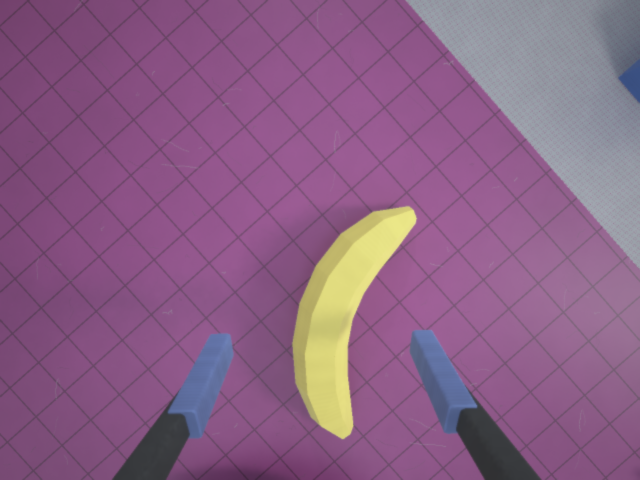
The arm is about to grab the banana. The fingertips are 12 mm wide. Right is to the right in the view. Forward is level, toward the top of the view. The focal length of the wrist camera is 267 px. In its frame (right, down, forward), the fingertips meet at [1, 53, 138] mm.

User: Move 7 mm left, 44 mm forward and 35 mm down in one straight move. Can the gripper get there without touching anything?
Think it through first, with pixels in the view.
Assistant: Path of the gripper's tip: [321, 343] to [309, 253]
Height above the table: 42 mm to 7 mm
After 46 mm, a finger hits the banana at [387, 256].
Answer: No.
